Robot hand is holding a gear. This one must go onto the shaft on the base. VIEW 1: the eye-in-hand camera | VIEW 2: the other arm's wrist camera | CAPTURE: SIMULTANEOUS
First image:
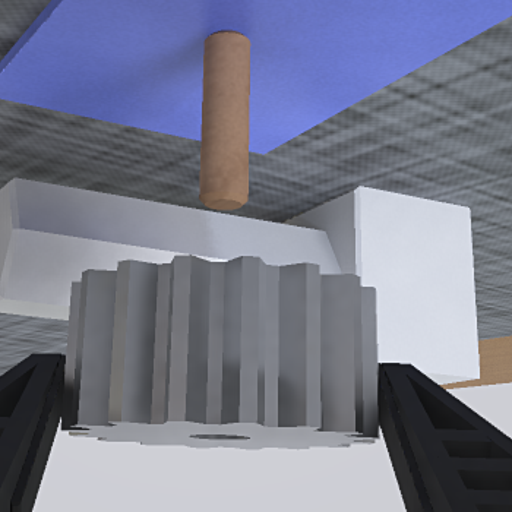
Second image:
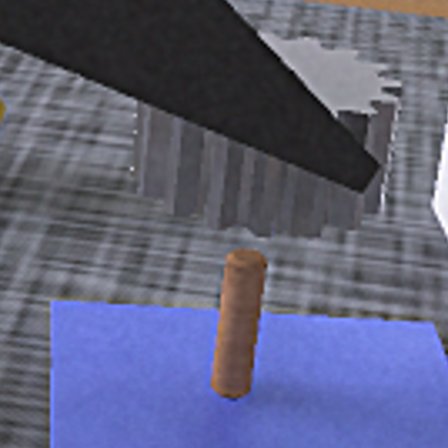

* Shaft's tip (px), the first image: (223, 204)
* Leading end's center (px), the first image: (223, 292)
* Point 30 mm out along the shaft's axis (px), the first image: (219, 399)
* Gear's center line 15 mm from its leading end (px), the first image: (220, 392)
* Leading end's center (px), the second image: (257, 184)
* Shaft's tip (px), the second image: (247, 255)
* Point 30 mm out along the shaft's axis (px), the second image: (266, 102)
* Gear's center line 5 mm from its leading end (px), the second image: (260, 159)
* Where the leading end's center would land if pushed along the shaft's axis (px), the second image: (248, 253)
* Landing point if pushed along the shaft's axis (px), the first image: (225, 205)
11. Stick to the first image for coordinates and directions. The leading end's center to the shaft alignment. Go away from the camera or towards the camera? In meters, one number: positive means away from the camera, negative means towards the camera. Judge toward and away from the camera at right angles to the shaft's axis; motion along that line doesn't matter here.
-0.0005
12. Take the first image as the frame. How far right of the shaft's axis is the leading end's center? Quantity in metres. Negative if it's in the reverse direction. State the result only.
0.0003
